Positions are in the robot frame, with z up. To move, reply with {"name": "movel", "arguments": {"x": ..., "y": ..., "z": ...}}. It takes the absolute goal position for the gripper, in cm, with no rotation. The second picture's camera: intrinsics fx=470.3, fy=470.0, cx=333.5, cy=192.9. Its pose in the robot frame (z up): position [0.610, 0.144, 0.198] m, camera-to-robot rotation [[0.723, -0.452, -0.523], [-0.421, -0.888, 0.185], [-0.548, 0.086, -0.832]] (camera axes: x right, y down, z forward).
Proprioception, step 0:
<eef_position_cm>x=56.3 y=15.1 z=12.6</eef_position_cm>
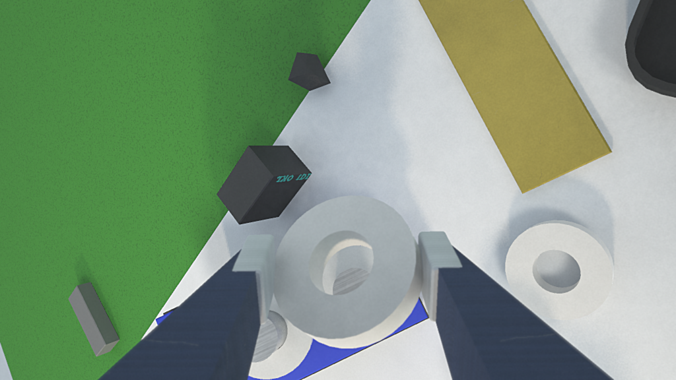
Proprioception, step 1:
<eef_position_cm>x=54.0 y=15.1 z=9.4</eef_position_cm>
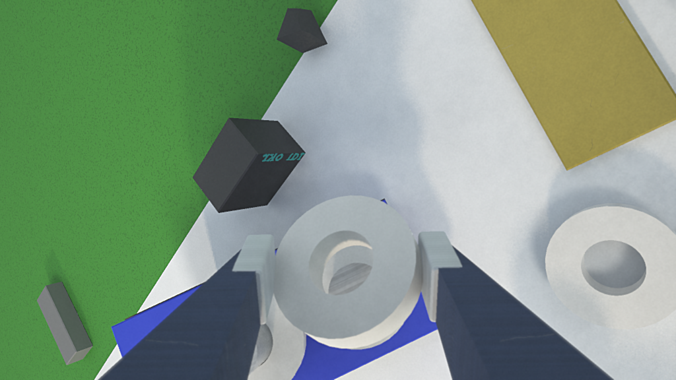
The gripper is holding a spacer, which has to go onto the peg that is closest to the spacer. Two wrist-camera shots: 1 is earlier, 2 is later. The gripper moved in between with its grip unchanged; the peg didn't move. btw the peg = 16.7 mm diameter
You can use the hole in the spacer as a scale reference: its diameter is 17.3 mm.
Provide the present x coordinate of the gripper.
54.0

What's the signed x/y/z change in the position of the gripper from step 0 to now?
x=-2.3 y=0.0 z=-3.2

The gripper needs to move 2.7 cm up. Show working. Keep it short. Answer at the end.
Now at x=54.0 y=15.1 z=9.4
Move by x=0.0 y=0.0 z=2.7
x: 54.0 + 0.0 = 54.0
y: 15.1 + 0.0 = 15.1
z: 9.4 + 2.7 = 12.1
Answer: {"name": "movel", "arguments": {"x": 54.0, "y": 15.1, "z": 12.1}}
